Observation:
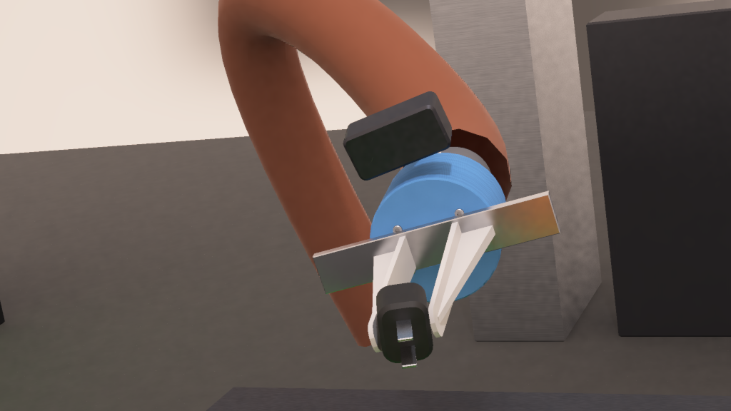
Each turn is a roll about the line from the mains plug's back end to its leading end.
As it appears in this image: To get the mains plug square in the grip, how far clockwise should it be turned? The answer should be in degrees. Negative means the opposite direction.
-11
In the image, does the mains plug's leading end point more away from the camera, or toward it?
toward
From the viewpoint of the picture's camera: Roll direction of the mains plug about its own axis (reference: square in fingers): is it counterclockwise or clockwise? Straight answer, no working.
clockwise
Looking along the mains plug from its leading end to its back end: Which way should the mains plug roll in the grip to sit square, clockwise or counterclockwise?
counterclockwise
